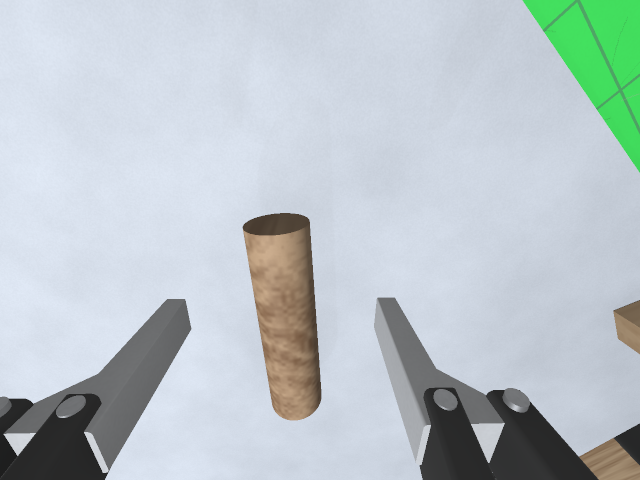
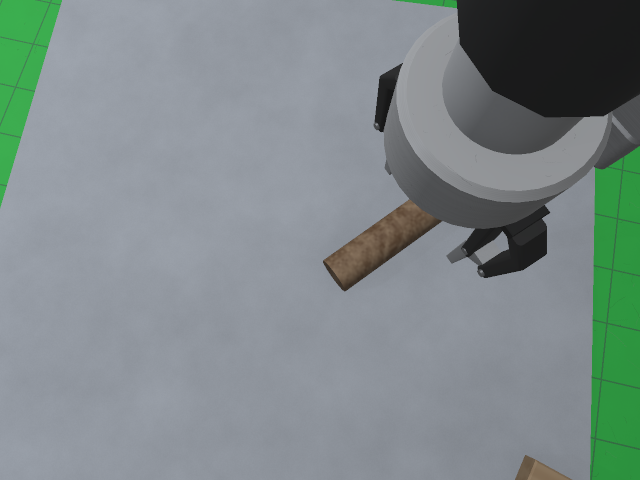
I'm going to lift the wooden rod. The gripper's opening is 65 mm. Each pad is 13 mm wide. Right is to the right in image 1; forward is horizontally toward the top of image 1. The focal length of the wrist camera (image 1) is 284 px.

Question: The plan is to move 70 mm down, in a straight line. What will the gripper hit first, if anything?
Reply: The table
